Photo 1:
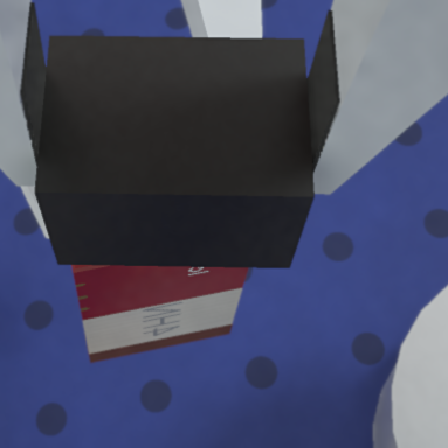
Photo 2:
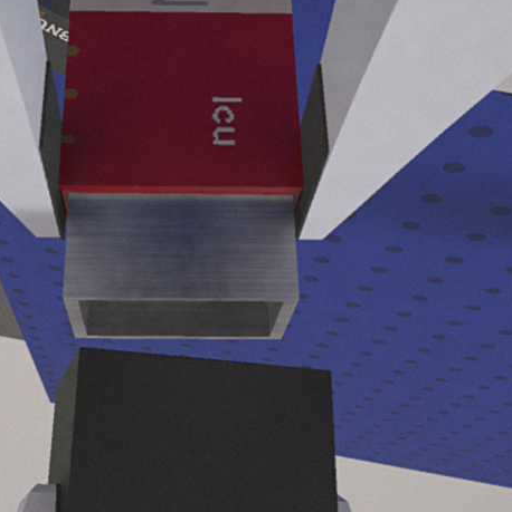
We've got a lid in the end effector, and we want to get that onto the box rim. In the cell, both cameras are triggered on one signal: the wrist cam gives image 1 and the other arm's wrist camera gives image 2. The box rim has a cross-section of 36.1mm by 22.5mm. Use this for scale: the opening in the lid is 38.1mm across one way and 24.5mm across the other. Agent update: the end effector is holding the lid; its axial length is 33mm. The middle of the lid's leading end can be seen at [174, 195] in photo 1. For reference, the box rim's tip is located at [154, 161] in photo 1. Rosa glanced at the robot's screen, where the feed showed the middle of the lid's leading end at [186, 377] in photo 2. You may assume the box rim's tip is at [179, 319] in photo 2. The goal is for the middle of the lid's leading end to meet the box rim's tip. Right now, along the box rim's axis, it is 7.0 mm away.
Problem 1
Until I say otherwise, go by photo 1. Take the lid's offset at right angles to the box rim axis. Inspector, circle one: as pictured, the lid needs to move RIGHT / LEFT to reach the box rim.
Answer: Left

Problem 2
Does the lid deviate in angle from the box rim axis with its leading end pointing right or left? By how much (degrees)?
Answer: right, 1°

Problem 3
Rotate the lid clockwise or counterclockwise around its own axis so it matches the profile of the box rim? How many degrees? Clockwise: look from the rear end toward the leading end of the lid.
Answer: counterclockwise, 13°

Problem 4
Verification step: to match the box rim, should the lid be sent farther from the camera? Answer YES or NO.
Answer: YES

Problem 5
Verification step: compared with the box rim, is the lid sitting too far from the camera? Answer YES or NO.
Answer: NO

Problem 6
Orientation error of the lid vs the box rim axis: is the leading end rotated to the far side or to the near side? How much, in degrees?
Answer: 0°

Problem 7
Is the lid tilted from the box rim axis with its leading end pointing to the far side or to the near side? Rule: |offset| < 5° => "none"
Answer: none
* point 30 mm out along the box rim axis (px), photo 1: [156, 85]
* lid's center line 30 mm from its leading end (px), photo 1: [175, 120]
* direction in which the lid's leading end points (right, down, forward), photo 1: [0.01, 0.49, 0.87]
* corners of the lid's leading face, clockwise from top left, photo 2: [79, 346], [331, 369], [272, 402], [56, 384]
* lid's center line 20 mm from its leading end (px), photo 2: [183, 500]
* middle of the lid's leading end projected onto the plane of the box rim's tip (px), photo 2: [186, 337]
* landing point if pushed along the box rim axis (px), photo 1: [173, 210]
